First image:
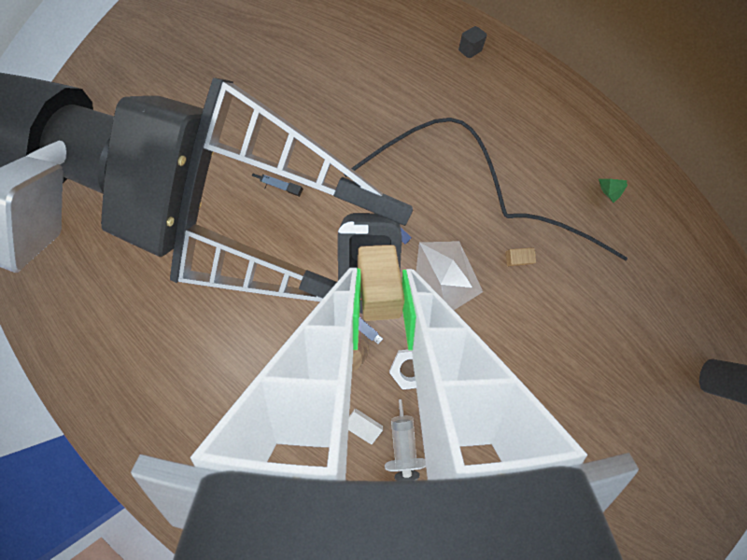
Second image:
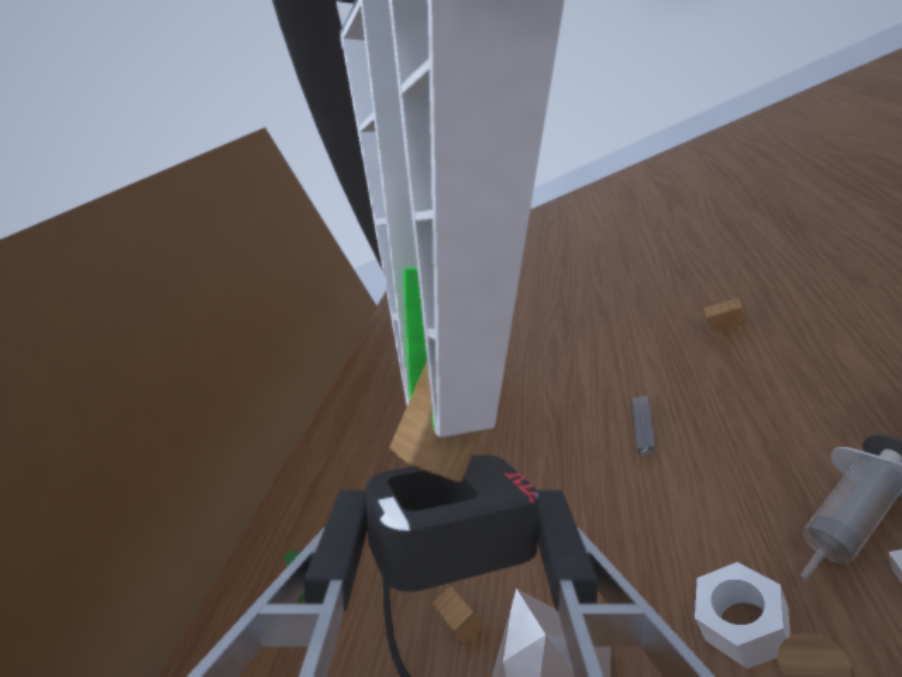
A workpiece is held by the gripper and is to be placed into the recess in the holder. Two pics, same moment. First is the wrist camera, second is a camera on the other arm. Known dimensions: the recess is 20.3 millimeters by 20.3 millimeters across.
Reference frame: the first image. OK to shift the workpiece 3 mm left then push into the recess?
No. Swing the workpiece's rear end 8.6° left and 29.3° to the near side, pivoting on its tip. Then make that move, and guide it straight in.

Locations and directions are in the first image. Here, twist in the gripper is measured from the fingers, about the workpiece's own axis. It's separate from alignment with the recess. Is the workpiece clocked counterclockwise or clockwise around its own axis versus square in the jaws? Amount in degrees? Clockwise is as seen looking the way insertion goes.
1.4° clockwise
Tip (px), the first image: x=376, y=256
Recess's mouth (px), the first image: x=369, y=254
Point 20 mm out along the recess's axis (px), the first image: x=368, y=271
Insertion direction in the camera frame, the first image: [0.02, -0.45, 0.90]
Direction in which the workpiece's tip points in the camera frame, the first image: [-0.11, -0.82, 0.56]
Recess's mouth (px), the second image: x=431, y=487
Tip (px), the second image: x=423, y=465
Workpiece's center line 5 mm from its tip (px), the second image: x=431, y=448
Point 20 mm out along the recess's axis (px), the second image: x=429, y=416
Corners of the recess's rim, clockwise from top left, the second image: x=384, y=477, x=452, y=465, x=481, y=497, x=405, y=513
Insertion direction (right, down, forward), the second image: [0.01, 0.98, 0.21]
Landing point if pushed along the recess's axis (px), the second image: x=424, y=482
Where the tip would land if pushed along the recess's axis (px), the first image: x=376, y=252
